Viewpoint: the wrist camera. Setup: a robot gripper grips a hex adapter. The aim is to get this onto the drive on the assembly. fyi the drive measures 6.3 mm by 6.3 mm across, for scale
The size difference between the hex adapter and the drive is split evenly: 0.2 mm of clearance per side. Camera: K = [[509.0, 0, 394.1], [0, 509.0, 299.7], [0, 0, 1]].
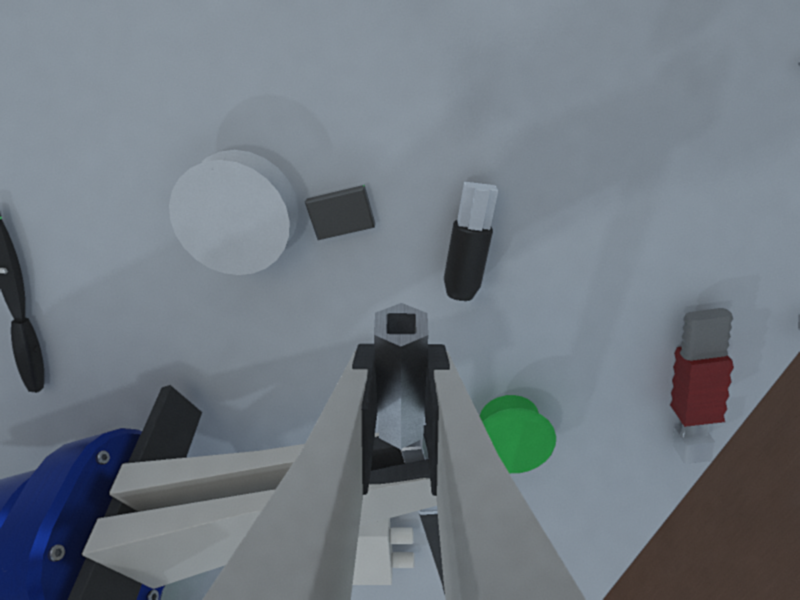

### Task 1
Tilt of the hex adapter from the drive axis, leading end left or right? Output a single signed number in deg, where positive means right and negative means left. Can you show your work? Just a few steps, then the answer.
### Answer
Leading end at (401, 427)
30 mm back along its center line: (401, 356)
If it were straight, that would be at (380, 357)
The difference has a component of 20.6 px right
At about 4.16 px/mm, that's 20.6 / 4.16 = 5.0 mm
Its tail end leans asin(5.0 / 30) = 10° that way, so its leading end points left
Final answer: -10
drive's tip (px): (411, 438)
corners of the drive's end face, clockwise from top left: (402, 431), (420, 430), (420, 446), (401, 447)
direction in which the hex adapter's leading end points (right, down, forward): [0.01, 0.74, 0.67]
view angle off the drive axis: 33°
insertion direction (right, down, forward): [0.18, 0.73, 0.66]
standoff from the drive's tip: 6.1 mm
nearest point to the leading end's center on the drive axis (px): (407, 426)
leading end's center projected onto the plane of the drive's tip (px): (404, 439)
